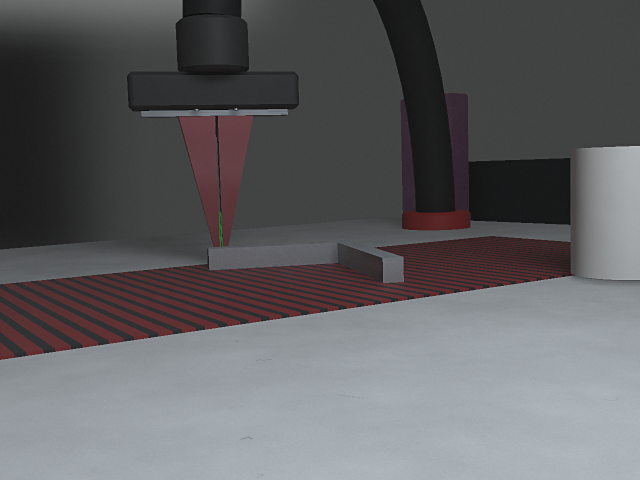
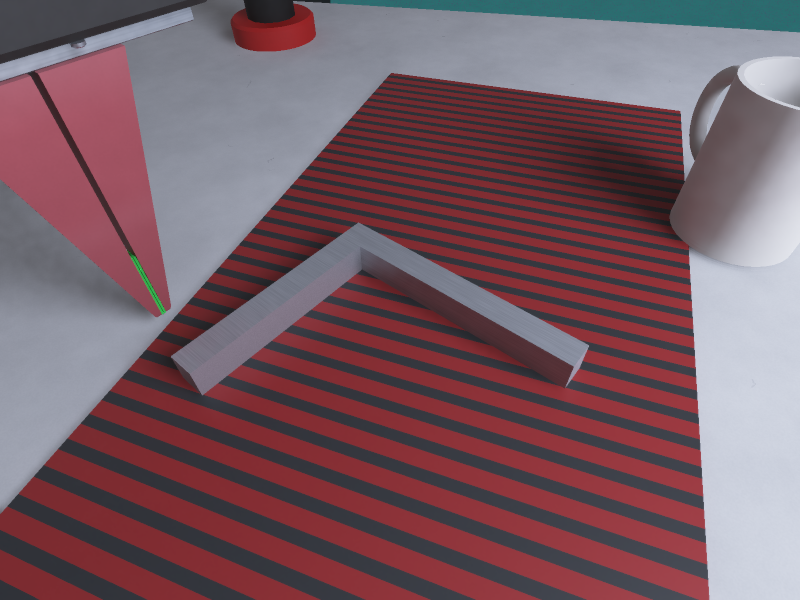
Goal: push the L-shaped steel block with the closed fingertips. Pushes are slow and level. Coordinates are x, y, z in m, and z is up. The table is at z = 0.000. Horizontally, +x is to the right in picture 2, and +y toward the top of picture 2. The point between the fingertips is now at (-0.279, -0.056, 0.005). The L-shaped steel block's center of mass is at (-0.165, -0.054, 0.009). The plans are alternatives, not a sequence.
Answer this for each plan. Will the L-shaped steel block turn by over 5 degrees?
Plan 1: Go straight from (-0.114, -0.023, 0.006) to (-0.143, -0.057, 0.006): Yes
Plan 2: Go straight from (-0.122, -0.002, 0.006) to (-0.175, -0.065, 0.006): No
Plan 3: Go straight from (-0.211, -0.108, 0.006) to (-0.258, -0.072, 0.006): Yes
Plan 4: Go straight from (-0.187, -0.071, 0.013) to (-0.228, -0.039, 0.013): Yes
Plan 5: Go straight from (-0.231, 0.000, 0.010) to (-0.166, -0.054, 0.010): No
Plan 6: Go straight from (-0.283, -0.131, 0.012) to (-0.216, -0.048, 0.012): Yes
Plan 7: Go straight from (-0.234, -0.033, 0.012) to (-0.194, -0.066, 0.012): Yes
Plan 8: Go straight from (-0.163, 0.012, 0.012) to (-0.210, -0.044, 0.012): Yes
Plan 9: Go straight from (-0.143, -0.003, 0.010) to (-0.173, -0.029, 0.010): Yes
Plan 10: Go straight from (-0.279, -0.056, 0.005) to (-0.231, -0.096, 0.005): Yes
